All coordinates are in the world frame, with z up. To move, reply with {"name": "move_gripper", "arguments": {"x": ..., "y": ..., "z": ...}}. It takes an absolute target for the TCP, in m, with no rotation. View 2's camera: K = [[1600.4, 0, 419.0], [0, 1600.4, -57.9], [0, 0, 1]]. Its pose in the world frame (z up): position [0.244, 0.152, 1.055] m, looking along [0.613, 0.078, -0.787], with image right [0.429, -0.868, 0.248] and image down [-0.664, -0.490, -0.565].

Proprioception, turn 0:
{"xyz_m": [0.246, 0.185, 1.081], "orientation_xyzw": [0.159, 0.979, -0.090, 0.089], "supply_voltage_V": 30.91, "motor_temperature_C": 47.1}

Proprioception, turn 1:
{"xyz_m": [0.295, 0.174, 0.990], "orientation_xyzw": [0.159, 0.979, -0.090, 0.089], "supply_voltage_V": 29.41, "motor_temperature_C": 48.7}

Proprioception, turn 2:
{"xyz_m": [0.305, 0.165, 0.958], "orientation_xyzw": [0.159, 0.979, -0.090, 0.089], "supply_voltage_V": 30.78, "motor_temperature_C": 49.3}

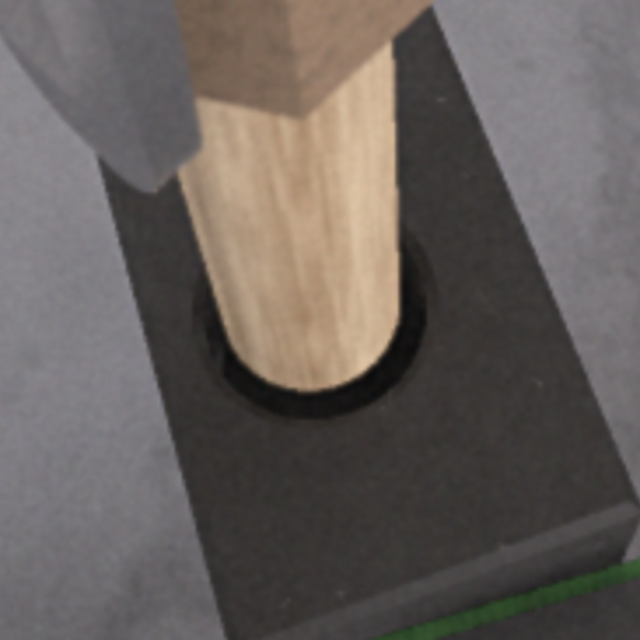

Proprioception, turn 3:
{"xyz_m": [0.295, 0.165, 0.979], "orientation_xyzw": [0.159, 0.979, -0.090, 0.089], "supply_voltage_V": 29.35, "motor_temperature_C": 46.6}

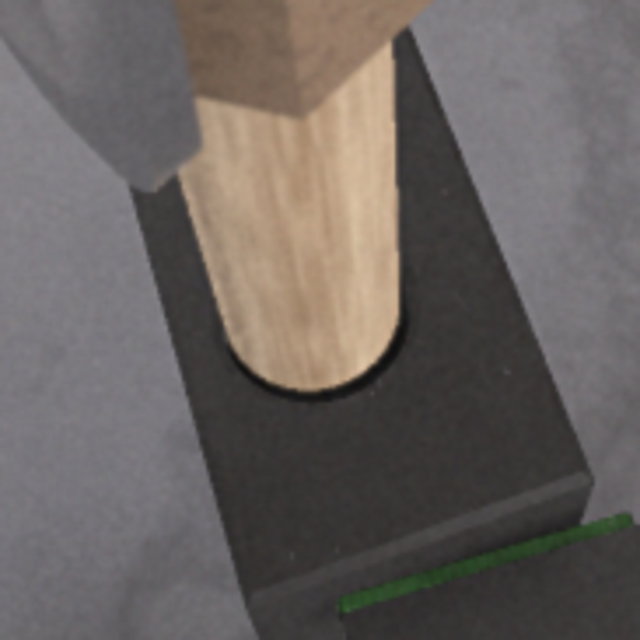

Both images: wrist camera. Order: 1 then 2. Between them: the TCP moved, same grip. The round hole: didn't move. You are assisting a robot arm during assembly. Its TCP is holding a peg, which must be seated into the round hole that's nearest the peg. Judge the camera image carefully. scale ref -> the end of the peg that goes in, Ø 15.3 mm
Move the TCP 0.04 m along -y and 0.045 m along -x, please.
{"name": "move_gripper", "arguments": {"x": 0.250, "y": 0.125, "z": 0.979}}

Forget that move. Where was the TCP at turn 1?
[0.295, 0.174, 0.990]
